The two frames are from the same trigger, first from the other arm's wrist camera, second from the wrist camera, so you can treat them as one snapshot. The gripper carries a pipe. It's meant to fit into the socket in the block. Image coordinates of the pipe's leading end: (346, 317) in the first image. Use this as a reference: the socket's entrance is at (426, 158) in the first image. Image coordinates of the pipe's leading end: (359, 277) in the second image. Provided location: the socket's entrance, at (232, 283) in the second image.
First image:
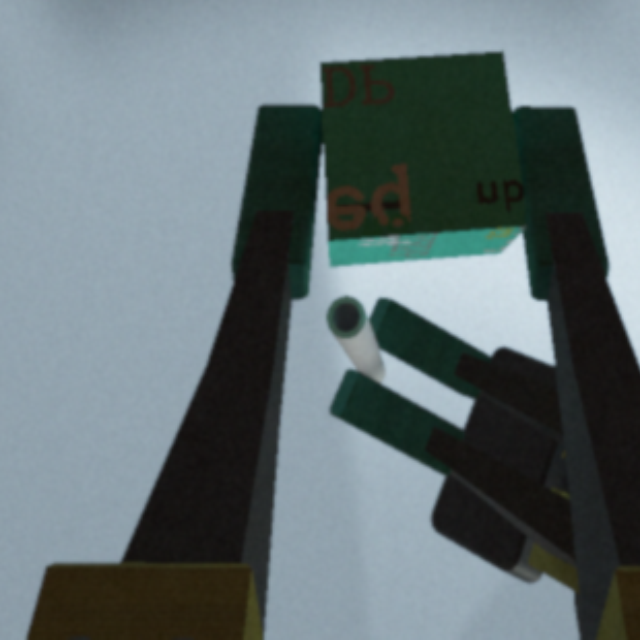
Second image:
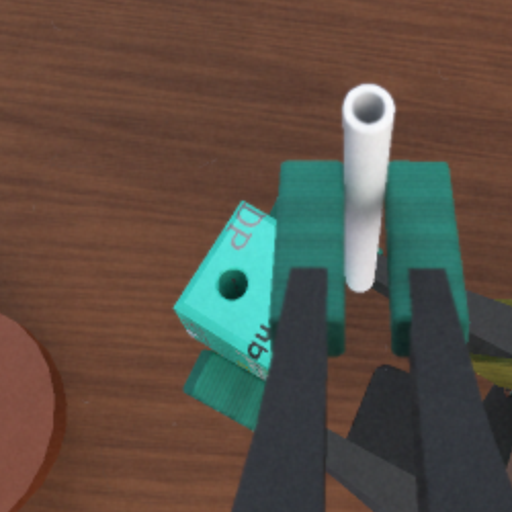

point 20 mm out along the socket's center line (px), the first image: (418, 184)
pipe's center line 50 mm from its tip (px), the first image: (362, 350)
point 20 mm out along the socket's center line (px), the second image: (222, 255)
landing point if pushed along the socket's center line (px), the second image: (359, 277)
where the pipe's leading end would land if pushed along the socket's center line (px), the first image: (346, 316)

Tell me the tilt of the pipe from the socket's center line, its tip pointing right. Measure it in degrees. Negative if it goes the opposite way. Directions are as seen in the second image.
1

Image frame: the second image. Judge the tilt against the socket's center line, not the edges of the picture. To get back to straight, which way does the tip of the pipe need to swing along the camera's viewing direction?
Toward the camera

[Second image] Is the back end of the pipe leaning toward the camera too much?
Yes

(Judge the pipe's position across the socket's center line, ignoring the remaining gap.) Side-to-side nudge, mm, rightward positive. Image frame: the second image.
-27.1 mm

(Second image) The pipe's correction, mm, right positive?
-27.1 mm

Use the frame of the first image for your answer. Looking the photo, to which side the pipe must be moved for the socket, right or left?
Right
